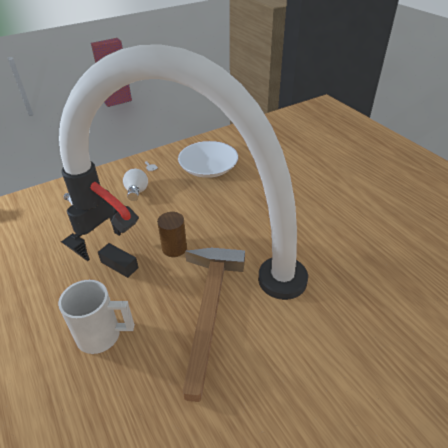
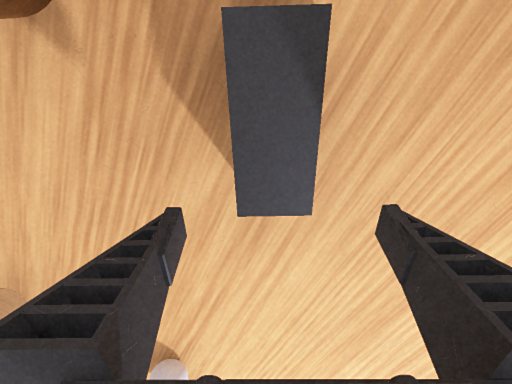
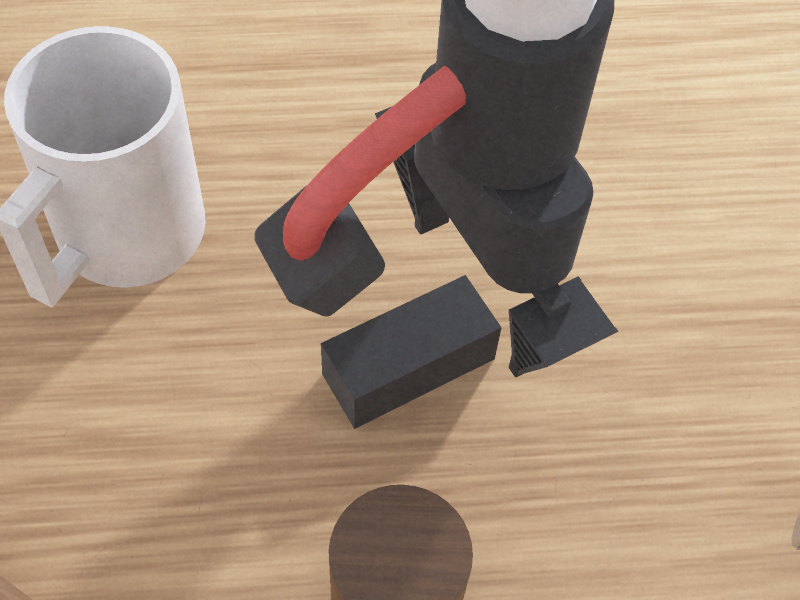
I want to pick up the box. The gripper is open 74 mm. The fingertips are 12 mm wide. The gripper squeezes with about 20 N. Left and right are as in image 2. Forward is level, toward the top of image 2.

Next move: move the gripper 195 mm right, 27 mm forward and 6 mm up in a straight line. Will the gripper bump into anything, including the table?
No
